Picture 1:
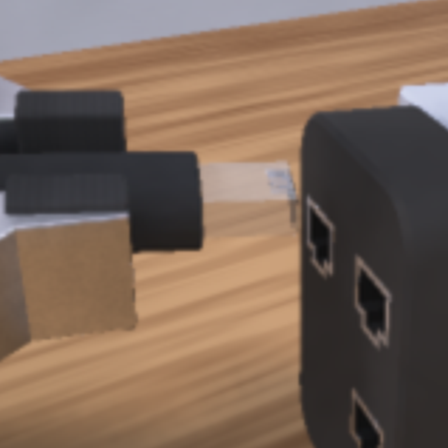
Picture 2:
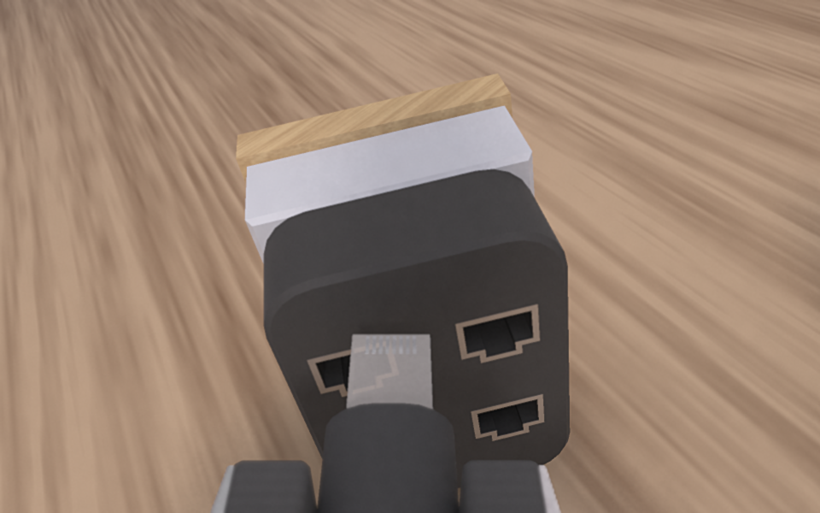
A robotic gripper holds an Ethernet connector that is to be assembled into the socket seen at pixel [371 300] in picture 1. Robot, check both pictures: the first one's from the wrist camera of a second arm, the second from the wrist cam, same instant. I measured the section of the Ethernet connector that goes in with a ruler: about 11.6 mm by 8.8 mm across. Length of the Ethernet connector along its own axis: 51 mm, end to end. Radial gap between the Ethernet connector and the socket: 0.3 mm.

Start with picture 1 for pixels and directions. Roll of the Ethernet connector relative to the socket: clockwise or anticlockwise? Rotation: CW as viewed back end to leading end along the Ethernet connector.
Clockwise
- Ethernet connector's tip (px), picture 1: (292, 197)
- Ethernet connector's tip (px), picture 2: (391, 348)

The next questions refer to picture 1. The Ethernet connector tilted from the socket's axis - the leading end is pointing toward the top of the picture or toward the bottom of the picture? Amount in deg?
Down, 5°

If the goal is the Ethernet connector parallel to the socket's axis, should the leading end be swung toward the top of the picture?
Yes
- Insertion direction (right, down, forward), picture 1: [0.92, -0.15, 0.38]
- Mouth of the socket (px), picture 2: (498, 332)
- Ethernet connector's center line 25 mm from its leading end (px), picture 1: (135, 202)
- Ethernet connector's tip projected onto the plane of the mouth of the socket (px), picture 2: (384, 314)
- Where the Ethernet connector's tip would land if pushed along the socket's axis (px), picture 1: (334, 193)
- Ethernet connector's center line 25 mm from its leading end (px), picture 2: (388, 500)

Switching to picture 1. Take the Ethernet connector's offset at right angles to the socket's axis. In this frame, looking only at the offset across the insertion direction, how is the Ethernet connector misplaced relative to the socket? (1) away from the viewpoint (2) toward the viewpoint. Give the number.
1

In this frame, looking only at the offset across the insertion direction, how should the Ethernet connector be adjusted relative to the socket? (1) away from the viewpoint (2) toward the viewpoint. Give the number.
2
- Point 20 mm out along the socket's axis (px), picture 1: (248, 318)

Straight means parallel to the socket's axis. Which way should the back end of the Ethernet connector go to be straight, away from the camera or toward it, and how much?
Toward the camera, 8 degrees.

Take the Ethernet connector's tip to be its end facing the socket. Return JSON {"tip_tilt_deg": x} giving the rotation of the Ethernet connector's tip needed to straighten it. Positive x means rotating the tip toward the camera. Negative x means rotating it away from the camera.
{"tip_tilt_deg": -8}

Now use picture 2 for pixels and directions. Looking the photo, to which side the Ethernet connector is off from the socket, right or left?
Left

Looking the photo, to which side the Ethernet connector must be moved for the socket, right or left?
Right
